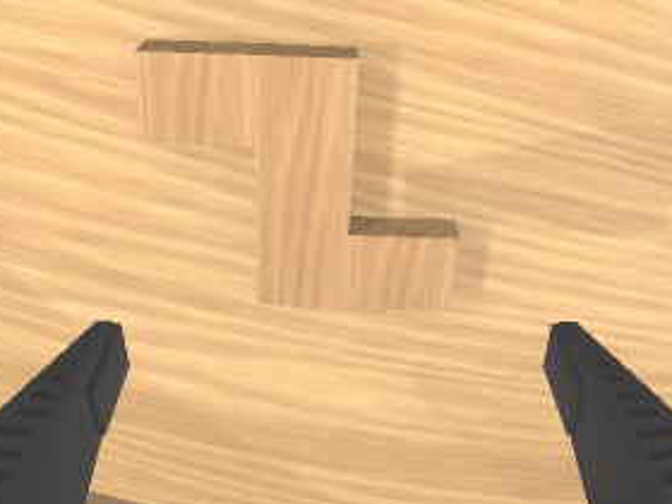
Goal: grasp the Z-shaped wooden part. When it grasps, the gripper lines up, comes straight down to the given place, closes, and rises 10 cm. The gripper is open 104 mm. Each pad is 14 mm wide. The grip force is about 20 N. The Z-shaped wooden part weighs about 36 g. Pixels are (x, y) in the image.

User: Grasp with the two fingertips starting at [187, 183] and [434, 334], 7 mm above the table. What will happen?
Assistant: It slips out as the fingers close.
